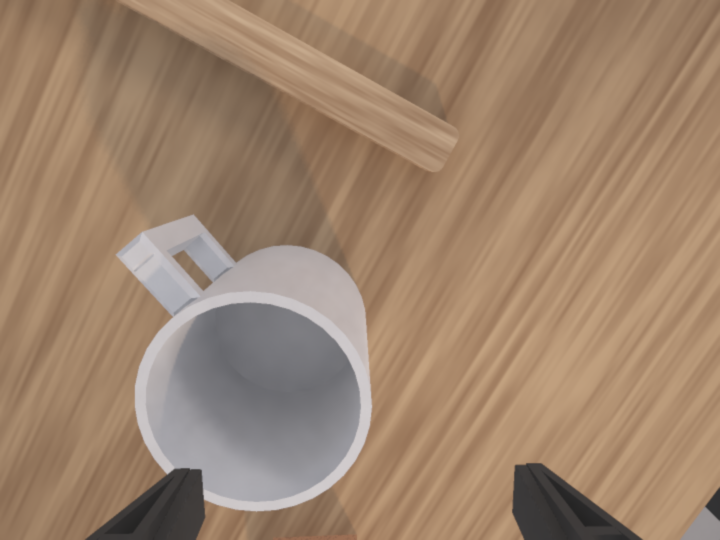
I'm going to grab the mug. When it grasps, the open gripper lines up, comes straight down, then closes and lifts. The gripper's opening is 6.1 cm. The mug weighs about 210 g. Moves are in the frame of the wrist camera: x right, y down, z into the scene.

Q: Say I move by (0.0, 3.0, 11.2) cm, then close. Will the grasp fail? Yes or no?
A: Yes

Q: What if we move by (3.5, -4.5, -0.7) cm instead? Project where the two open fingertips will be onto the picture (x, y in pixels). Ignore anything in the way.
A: (382, 261) and (713, 257)

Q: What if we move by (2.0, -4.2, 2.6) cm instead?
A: (314, 277) and (562, 275)

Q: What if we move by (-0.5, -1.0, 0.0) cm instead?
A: (177, 443) and (486, 439)

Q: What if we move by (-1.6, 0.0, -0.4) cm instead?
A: (114, 500) and (433, 495)

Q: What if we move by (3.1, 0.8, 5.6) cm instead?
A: (359, 441) and (560, 438)

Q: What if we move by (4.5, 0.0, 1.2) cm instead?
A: (424, 469) and (700, 465)
